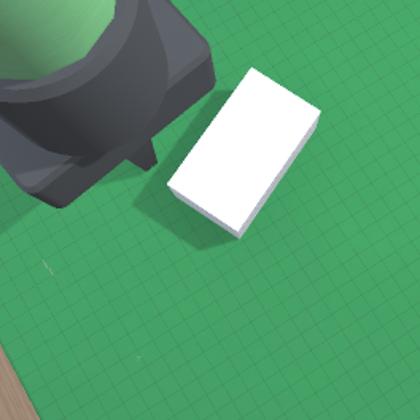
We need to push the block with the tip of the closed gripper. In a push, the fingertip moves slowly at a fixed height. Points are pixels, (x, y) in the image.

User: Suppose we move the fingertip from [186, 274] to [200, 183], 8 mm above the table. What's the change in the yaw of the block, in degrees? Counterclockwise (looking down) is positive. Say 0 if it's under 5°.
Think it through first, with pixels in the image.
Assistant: In the image, it goes mostly up.
The center of mass is at [245, 155].
The push's line passes left of the center of mass.
Pushing up, left of the center of mass, turns it clockwise.
Answer: -16
